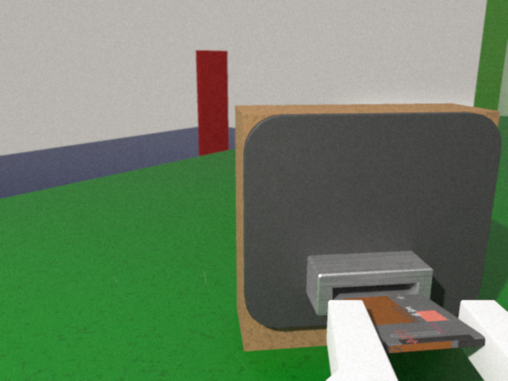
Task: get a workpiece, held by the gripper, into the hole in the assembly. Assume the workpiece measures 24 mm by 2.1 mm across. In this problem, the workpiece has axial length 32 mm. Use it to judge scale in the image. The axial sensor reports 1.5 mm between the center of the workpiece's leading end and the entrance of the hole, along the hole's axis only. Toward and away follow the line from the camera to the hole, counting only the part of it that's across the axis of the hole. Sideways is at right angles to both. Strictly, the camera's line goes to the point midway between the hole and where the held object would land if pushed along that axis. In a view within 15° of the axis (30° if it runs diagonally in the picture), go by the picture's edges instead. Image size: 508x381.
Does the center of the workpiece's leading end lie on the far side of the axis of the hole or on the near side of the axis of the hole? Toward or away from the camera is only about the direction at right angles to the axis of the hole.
Far side
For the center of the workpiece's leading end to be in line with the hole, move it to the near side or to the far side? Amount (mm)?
Near side, 2 mm
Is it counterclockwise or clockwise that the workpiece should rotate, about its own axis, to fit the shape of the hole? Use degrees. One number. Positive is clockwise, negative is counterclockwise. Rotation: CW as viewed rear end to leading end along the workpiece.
0
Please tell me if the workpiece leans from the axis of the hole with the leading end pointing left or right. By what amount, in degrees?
Left, 6 deg
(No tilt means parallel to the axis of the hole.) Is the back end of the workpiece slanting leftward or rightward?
It slants rightward.
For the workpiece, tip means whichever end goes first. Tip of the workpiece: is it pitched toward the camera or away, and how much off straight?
Away, 8°
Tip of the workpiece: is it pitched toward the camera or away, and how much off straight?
Away, 8°
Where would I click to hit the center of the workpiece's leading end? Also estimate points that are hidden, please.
(382,299)
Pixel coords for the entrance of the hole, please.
(375,292)
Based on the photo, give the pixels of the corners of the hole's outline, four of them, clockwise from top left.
(333,288), (417,283), (416,296), (332,301)
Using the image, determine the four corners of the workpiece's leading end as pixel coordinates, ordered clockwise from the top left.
(343,298), (420,293), (420,300), (343,305)
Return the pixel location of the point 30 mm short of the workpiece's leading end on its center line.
(433,341)
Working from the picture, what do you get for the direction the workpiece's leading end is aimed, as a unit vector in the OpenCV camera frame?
[-0.12, -0.10, 0.99]
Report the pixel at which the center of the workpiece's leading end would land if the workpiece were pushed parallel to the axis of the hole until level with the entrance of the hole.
(380,296)
